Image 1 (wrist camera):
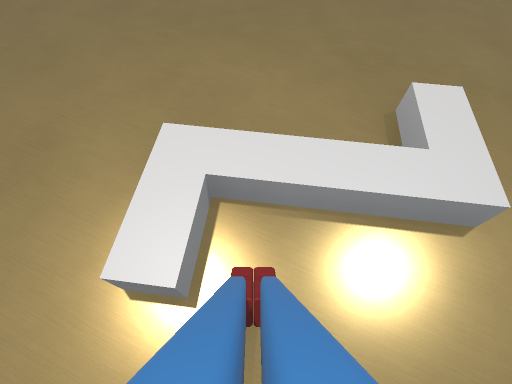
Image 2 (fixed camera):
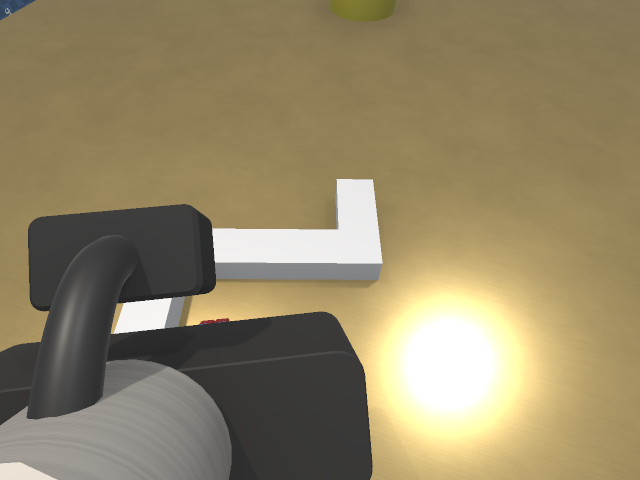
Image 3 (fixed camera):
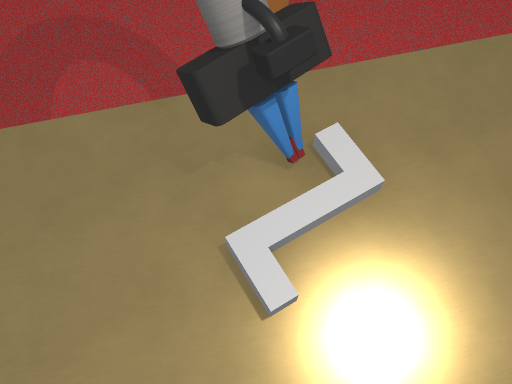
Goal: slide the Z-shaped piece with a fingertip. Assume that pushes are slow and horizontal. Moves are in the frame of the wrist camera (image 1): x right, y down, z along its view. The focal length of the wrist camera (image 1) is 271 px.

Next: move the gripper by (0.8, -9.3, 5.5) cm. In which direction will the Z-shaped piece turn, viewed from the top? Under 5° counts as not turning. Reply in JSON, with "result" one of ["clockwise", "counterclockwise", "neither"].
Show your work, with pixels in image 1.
The push goes from (253, 278) to (266, 103).
In image 1, it goes mostly up.
The center of mass is at (316, 173).
The push's line passes left of the center of mass.
Pushing up, left of the center of mass, turns it clockwise.
Answer: {"result": "clockwise"}
